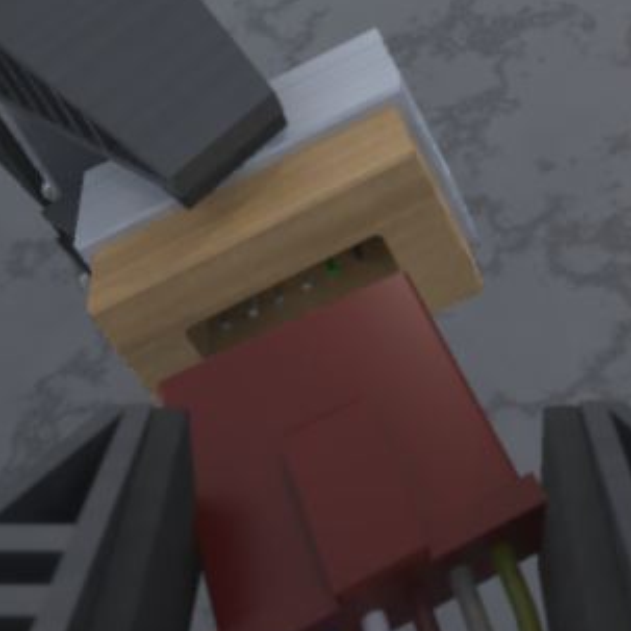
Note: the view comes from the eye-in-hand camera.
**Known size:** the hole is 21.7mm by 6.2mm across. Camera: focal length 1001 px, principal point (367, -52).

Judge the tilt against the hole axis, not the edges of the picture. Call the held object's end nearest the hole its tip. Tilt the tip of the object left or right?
Right
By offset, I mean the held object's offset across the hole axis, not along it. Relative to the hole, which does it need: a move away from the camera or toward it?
away
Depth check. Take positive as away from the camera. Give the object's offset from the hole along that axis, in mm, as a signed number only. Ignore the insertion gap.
-10.8
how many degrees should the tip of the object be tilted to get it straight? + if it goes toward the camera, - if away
-10°
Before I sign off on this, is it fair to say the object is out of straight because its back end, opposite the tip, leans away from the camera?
Yes
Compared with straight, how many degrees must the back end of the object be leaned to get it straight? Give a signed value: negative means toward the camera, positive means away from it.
-10°
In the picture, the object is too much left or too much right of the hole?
Too much left
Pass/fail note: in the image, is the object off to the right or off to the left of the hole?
Off to the left
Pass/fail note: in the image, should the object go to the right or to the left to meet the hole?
To the right
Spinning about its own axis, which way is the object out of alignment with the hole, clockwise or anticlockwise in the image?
It's out clockwise.
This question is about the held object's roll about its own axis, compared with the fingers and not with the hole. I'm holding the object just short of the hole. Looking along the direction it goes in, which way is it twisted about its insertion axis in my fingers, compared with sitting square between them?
Counterclockwise
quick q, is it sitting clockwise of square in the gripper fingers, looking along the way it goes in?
no
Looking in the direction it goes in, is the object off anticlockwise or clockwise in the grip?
anticlockwise
